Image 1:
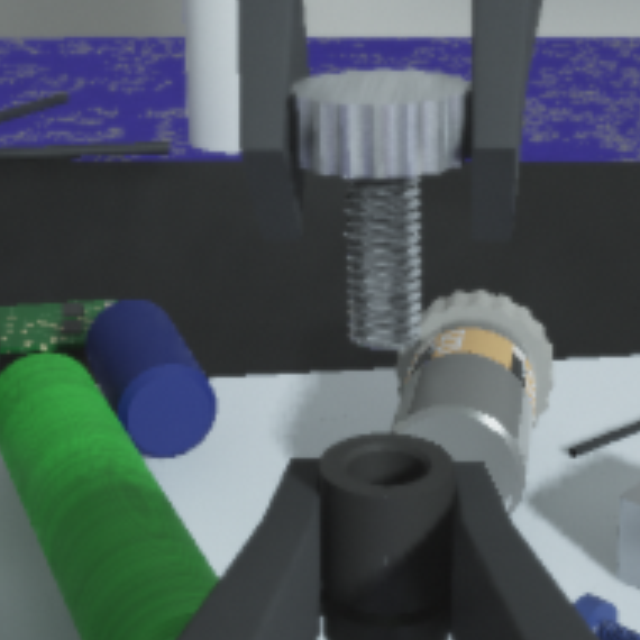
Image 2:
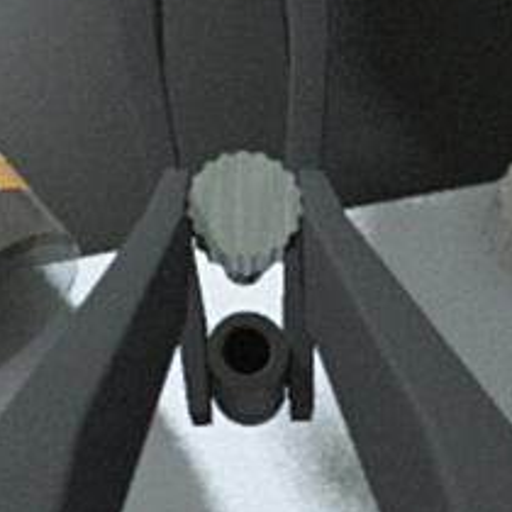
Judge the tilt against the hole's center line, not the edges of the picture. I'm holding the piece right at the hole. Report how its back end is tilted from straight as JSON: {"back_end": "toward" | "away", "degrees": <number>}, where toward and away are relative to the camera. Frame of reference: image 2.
{"back_end": "toward", "degrees": 2}

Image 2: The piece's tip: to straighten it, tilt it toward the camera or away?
Toward, by 2°.

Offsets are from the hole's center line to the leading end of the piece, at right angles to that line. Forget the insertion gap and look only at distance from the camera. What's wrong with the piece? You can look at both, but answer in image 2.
Too far from the camera.
